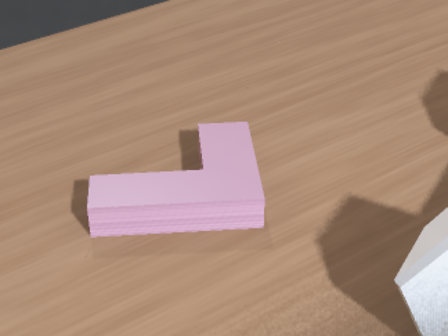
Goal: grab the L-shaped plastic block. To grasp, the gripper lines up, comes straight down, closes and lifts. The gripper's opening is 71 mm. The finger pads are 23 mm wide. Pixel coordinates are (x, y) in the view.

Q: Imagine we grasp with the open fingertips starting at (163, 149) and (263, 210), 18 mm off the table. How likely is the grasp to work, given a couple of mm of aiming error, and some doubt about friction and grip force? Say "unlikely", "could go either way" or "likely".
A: could go either way
